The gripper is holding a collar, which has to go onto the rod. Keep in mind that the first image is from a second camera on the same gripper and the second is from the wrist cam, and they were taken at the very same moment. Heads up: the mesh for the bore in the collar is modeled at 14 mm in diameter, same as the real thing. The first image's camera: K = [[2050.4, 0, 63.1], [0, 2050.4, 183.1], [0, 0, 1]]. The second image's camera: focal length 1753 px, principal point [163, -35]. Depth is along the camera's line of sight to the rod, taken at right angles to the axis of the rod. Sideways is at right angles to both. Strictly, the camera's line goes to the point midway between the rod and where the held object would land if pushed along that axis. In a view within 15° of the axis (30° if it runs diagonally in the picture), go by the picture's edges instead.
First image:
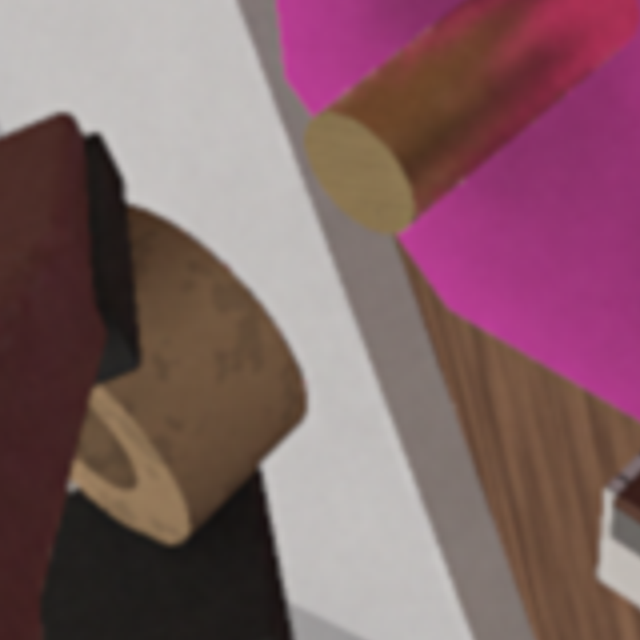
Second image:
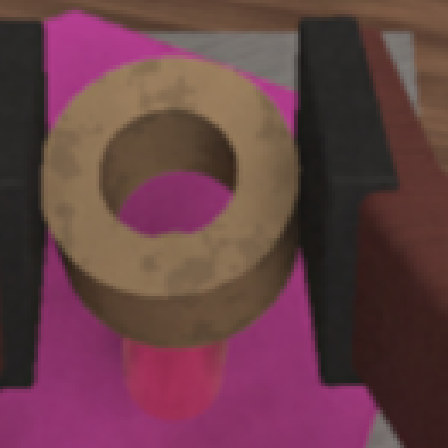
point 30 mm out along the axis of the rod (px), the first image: [125, 361]
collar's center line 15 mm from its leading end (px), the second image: [168, 172]
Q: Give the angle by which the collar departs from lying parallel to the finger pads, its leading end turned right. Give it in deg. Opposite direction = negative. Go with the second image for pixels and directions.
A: 5
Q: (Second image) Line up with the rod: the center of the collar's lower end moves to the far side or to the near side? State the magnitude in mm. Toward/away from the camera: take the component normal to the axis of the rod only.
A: far side, 1.8 mm
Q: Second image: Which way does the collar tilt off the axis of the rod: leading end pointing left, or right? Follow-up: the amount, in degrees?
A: right, 5°
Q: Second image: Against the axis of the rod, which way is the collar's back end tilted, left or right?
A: left
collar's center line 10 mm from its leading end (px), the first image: [119, 389]
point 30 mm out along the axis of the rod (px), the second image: [181, 188]
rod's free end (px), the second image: [176, 287]
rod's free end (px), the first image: [357, 174]
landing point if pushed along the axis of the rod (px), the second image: [177, 301]
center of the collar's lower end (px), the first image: [198, 315]
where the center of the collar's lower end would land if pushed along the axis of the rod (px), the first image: [371, 176]
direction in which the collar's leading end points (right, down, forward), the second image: [0.09, 0.52, 0.85]
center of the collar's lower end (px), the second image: [180, 231]
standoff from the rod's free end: 22.6 mm
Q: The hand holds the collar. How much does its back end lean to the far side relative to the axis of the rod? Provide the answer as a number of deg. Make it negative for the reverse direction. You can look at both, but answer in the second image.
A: 1
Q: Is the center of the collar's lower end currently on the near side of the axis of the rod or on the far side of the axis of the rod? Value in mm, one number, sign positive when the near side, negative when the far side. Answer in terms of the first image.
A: 1.6
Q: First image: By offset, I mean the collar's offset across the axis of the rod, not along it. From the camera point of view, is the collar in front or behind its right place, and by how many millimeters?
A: In front, 1.6 mm
